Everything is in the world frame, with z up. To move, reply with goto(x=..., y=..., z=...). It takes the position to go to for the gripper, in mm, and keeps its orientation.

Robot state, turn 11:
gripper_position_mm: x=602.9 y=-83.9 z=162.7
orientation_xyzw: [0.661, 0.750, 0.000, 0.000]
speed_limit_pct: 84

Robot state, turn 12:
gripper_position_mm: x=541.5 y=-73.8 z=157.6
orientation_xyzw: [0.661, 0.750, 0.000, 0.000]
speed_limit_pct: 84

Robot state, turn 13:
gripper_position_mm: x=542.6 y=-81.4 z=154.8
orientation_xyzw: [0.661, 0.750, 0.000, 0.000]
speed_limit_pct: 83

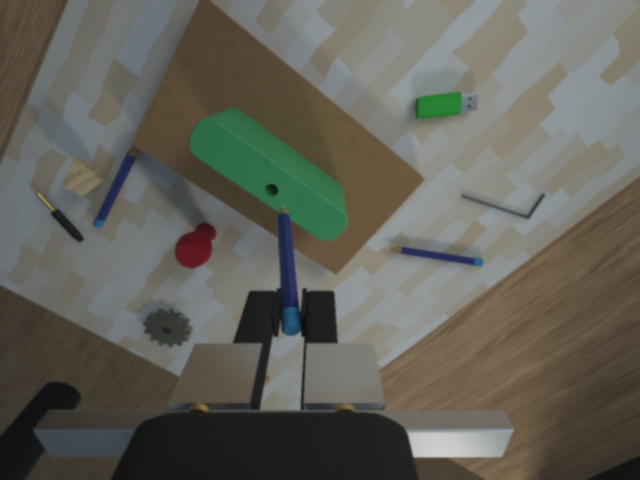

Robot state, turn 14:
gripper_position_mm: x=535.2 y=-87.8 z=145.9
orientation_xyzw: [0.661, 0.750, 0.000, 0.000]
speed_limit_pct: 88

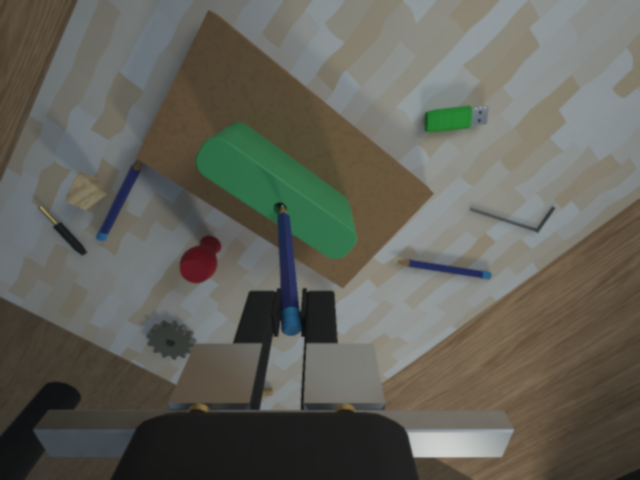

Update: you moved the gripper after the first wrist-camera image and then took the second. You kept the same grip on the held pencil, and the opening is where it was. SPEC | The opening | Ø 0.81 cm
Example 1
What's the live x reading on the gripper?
535.2

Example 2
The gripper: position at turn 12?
x=541.5 y=-73.8 z=157.6

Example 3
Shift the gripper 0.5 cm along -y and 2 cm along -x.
goto(x=515.2, y=-92.8, z=145.9)

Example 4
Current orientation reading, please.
[0.661, 0.750, 0.000, 0.000]
